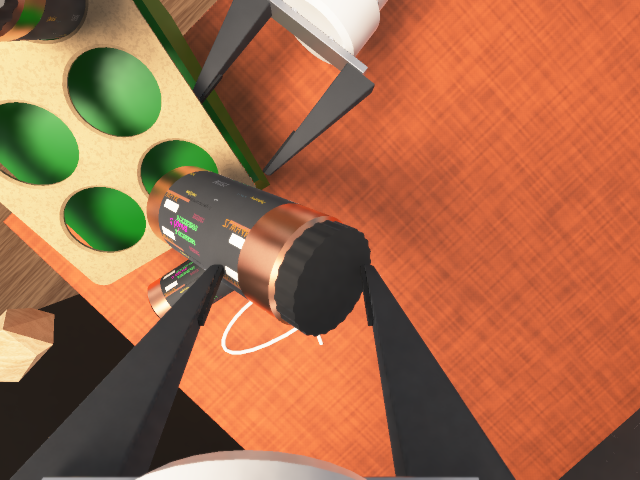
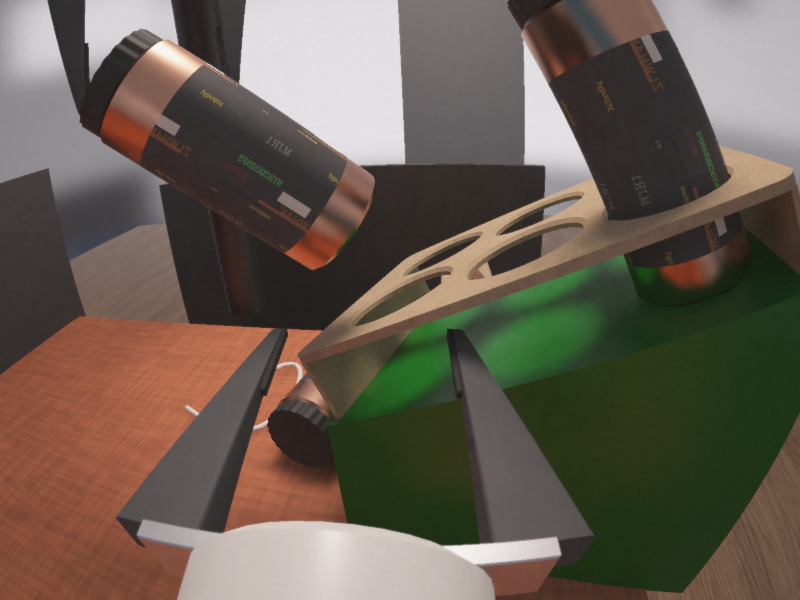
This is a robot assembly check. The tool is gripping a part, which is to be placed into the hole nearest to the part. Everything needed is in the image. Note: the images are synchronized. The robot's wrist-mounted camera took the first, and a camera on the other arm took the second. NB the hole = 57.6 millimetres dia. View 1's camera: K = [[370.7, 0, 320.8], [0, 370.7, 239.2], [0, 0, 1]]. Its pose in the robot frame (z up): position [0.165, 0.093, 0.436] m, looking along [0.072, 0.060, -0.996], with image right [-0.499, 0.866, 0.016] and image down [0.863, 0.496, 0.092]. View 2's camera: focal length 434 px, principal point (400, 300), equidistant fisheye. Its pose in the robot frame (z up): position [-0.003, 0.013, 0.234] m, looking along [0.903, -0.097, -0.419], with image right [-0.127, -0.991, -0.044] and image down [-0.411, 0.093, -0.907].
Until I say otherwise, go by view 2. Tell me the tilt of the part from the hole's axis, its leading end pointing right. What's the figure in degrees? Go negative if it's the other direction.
27
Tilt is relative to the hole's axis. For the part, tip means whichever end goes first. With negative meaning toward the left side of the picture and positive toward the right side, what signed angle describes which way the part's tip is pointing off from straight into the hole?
+27°
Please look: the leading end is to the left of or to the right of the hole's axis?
left
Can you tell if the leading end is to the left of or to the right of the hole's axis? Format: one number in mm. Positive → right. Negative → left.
-8.0
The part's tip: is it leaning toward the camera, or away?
away
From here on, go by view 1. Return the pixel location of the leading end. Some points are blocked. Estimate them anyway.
(186, 206)
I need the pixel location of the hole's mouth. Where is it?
(180, 177)
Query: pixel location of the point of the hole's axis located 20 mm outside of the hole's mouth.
(178, 187)
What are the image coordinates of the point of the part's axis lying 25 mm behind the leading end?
(206, 216)
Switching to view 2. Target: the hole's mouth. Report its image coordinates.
(399, 294)
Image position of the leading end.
(342, 222)
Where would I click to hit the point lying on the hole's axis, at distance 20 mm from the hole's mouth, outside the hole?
(380, 260)
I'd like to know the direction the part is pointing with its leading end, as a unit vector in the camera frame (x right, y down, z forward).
[0.75, 0.47, 0.47]
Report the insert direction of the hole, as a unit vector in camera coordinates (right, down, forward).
[0.46, 0.86, 0.20]
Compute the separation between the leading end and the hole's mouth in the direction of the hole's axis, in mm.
46.0
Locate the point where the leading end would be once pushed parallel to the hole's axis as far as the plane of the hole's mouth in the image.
(385, 302)
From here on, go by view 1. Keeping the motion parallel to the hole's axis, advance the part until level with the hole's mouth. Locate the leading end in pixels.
(190, 182)
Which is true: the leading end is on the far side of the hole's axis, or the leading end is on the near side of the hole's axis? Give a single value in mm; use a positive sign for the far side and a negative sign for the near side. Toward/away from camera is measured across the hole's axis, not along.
2.3
